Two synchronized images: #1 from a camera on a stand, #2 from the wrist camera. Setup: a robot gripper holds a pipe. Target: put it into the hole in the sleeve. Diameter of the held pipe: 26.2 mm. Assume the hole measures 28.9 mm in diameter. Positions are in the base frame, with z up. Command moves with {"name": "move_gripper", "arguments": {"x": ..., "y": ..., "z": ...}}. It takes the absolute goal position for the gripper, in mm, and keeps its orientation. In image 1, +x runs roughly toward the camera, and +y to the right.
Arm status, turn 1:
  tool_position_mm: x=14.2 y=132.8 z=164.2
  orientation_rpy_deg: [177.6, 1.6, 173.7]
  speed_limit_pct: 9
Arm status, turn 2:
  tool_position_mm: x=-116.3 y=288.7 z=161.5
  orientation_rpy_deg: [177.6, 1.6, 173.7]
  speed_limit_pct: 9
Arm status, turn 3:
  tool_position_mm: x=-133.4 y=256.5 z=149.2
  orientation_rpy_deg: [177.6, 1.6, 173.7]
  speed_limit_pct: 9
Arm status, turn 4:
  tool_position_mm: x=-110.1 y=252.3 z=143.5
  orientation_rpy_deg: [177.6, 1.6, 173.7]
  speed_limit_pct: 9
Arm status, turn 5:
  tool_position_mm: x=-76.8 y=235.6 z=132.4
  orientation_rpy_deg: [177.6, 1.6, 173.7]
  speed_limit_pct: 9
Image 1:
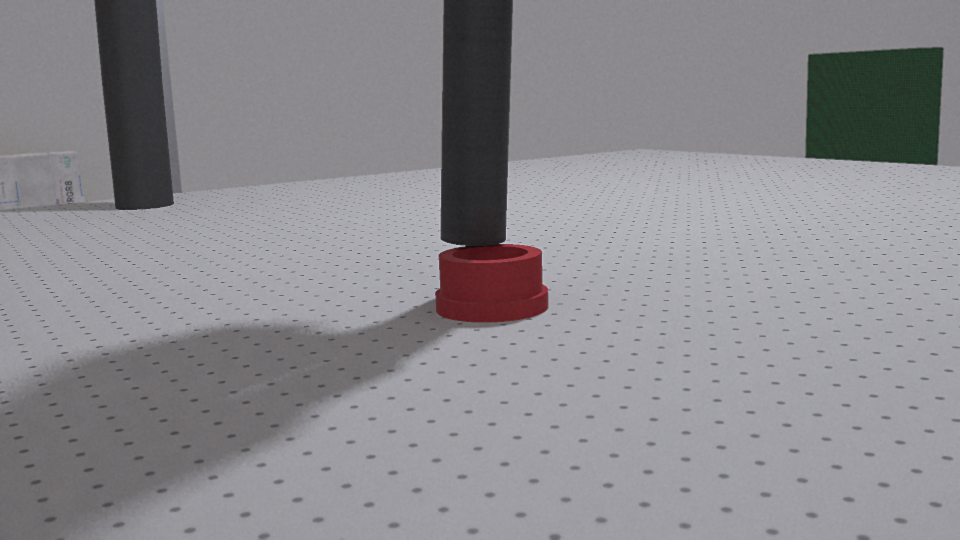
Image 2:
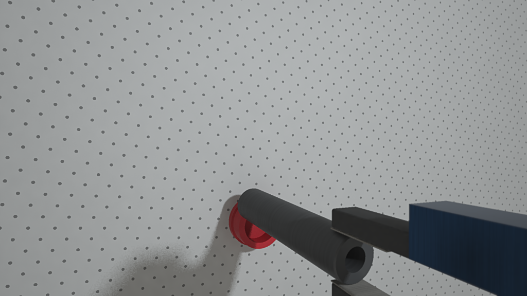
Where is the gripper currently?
x=-76.8 y=235.6 z=132.4
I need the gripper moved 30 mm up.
{"name": "move_gripper", "arguments": {"x": -76.8, "y": 235.6, "z": 162.4}}
